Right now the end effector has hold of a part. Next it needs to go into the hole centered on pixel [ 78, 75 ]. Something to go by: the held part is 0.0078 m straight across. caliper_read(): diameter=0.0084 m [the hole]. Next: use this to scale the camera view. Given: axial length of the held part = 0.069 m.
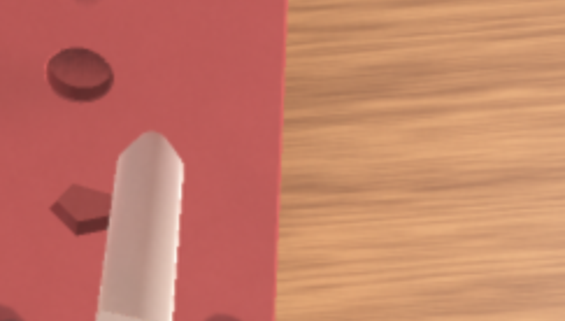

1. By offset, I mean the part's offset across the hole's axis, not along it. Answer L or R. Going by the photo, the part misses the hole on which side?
R

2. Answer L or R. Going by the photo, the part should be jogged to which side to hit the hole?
L

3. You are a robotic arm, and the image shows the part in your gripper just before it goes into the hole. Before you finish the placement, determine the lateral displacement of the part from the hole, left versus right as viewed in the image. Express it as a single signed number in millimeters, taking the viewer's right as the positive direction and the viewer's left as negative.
+10.3 mm

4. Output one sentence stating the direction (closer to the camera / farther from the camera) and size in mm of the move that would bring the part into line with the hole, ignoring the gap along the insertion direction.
Move it 1.9 mm closer to the camera.

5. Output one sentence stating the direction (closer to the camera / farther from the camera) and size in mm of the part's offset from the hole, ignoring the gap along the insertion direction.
The part is 1.9 mm farther from the camera.

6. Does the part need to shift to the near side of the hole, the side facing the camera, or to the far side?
near

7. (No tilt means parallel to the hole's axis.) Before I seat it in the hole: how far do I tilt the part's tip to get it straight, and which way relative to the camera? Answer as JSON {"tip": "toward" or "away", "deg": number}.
{"tip": "toward", "deg": 4}
